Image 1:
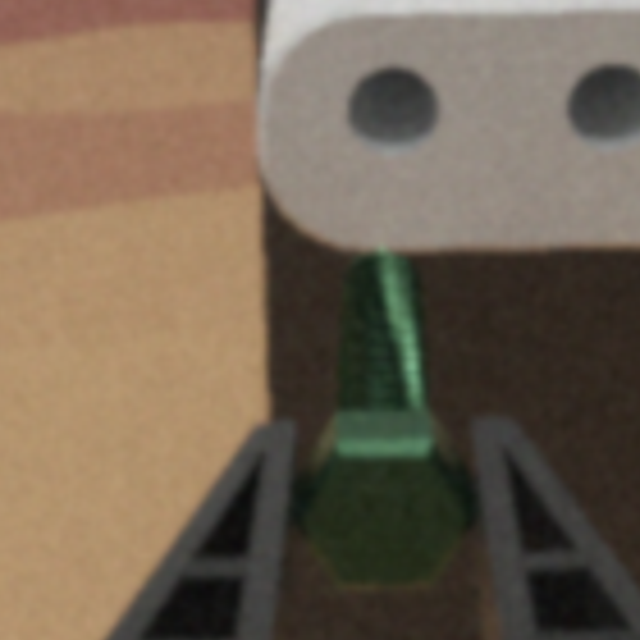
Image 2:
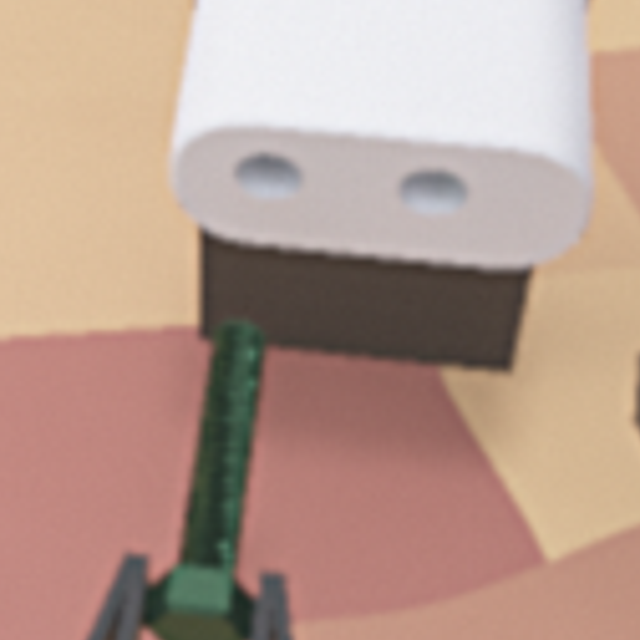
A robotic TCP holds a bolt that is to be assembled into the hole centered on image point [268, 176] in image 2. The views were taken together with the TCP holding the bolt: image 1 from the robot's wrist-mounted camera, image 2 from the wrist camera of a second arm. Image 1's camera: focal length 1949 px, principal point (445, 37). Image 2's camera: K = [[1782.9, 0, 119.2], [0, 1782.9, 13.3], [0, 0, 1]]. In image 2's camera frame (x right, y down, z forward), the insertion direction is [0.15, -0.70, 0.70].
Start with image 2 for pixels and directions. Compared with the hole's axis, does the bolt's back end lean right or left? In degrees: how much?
Left, 1 deg
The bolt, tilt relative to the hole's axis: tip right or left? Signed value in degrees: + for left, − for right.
-1
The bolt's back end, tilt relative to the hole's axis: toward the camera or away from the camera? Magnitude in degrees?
Toward, 2 deg
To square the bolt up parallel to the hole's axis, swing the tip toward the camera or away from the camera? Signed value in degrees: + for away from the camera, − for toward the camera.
-2
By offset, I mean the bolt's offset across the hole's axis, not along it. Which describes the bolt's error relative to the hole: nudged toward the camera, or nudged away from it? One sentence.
It's nudged away from the camera.
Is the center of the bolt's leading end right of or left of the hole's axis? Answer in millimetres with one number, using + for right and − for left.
-0.8
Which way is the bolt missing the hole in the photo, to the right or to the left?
It's missing it to the left.
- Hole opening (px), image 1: (393, 111)
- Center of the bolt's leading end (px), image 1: (382, 284)
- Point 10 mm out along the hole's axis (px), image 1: (396, 156)
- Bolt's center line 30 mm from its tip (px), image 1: (384, 484)
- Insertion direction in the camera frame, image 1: [-0.05, -0.30, 0.95]
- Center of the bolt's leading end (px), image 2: (240, 337)
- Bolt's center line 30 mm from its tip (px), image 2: (202, 596)
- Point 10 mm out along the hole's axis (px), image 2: (259, 249)
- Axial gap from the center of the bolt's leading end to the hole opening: 15.8 mm
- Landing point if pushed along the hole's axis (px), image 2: (255, 220)
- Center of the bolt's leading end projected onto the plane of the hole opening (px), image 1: (378, 202)
